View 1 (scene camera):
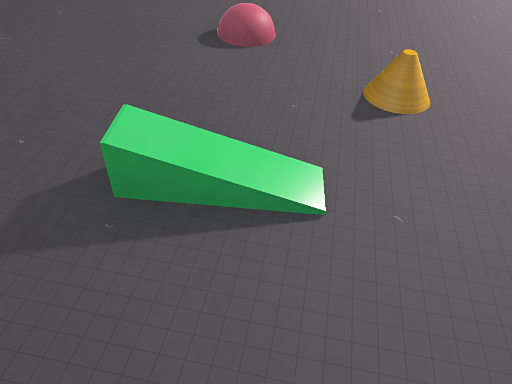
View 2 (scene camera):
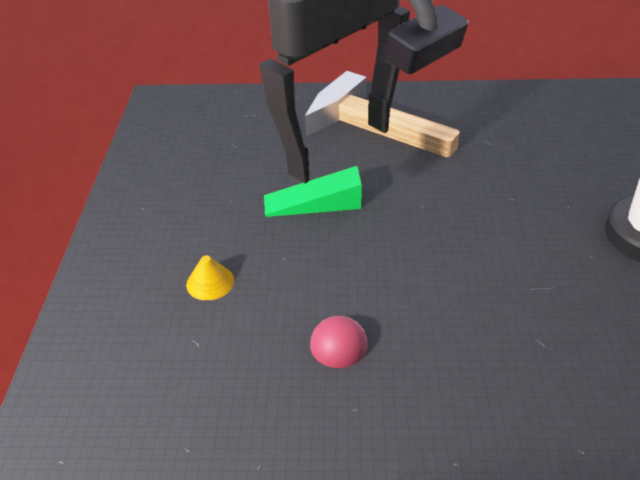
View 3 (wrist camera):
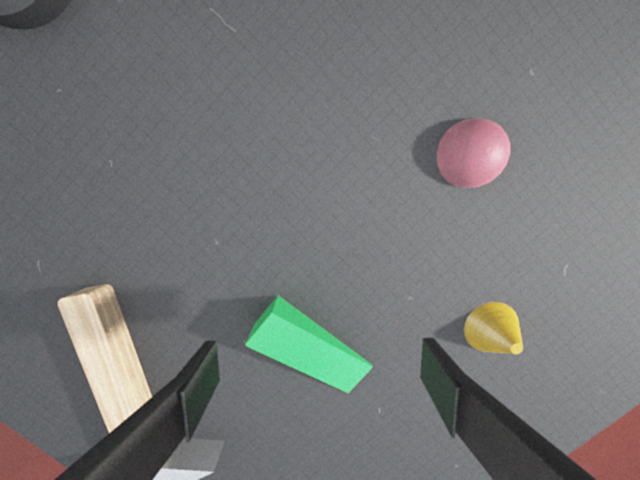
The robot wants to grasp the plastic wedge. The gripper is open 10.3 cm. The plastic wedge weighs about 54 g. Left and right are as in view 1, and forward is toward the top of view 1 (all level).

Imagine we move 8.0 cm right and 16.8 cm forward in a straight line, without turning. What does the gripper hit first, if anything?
Nothing
